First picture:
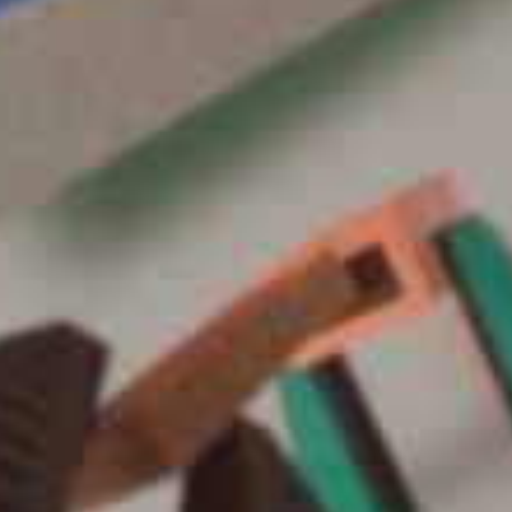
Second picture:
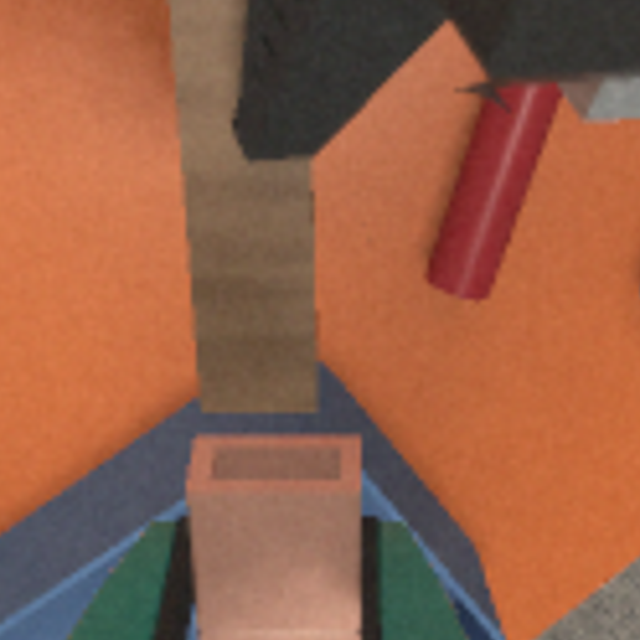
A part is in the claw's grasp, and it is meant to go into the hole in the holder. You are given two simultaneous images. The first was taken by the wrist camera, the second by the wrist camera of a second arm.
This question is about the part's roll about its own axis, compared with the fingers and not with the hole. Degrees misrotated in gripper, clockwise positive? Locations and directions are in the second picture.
+24°
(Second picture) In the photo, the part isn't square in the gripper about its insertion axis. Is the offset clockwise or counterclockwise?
Clockwise
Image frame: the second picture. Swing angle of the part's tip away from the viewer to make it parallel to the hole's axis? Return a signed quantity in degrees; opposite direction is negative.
-2
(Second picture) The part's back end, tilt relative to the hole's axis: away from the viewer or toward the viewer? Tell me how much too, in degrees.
Toward, 2°
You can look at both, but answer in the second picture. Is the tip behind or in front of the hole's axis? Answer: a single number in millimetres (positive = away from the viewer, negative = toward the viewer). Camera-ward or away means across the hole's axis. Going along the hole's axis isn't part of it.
3.5
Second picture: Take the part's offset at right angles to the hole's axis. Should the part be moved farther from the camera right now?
No
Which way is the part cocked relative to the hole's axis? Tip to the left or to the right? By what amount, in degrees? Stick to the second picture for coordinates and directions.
0°
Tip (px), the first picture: (297, 293)
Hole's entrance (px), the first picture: (339, 293)
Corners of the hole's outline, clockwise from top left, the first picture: (274, 291), (379, 239), (407, 296), (301, 343)
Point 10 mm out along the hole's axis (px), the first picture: (316, 312)
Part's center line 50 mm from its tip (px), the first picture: (129, 442)
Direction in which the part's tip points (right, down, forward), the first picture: [0.39, -0.43, 0.82]
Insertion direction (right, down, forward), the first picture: [0.40, -0.40, 0.82]
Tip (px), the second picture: (260, 400)
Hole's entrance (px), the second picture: (276, 463)
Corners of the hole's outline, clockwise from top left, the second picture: (214, 447), (340, 447), (339, 479), (209, 479)
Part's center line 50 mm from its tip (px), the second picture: (242, 46)
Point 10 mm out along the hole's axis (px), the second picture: (273, 401)
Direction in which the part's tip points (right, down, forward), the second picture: [0.00, 0.80, 0.60]
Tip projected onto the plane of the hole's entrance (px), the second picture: (262, 451)
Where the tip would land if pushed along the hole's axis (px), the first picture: (316, 278)
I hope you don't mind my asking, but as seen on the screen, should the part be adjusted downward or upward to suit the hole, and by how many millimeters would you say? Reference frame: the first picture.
Downward, 1.8 mm
